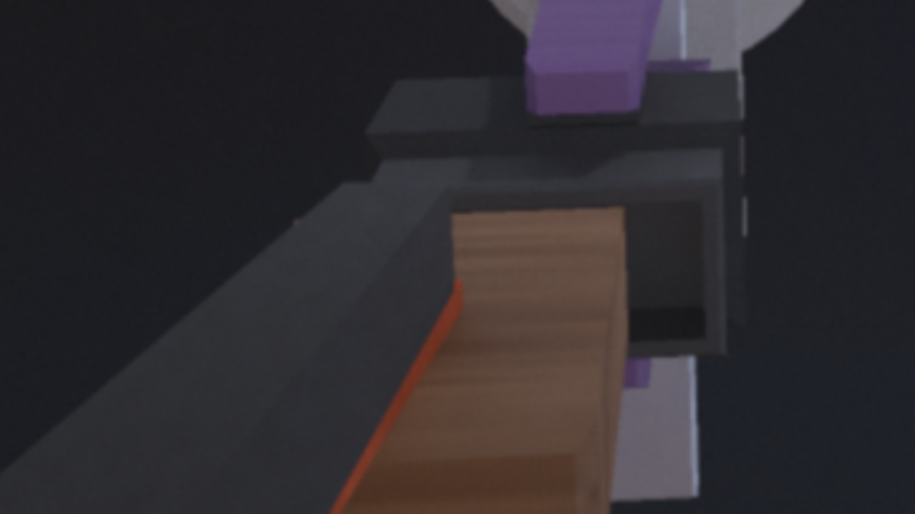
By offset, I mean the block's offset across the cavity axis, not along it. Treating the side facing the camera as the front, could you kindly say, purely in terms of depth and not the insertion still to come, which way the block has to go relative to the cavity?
Toward the back
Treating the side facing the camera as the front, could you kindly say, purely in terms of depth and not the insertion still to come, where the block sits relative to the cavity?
In front of it
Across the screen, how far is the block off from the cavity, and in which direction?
5.1 mm to the left
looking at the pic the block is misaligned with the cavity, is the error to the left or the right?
to the left
